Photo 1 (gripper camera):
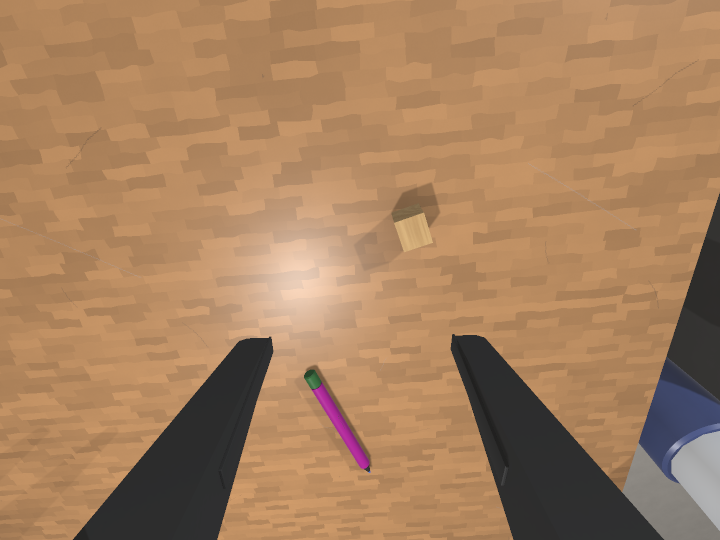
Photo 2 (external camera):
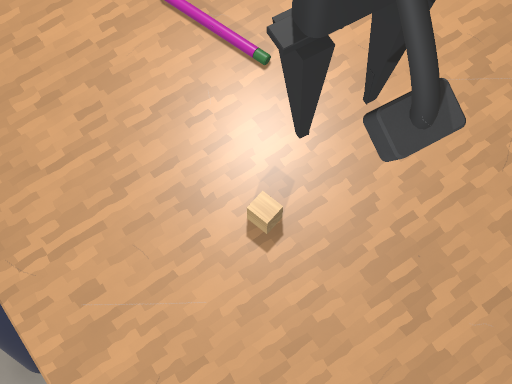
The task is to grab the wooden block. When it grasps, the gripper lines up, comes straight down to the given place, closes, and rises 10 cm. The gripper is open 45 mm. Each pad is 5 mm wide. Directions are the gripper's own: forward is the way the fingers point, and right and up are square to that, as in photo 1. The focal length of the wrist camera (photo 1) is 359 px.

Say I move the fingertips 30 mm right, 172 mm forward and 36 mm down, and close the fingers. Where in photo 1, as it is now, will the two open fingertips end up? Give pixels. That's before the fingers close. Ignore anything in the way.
[371, 238] and [433, 238]

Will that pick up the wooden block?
Yes.
